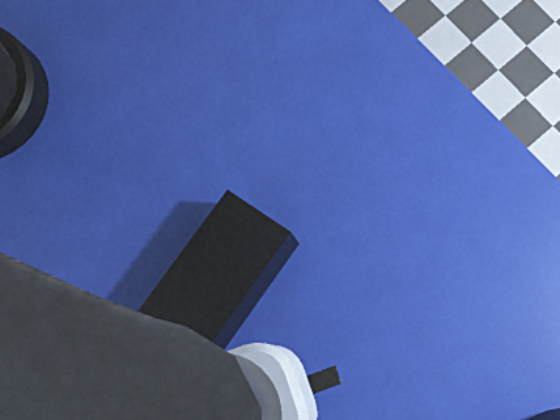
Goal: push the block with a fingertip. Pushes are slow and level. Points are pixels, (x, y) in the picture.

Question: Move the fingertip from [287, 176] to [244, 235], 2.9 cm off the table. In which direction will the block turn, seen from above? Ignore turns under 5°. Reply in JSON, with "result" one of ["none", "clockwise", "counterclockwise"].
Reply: {"result": "none"}
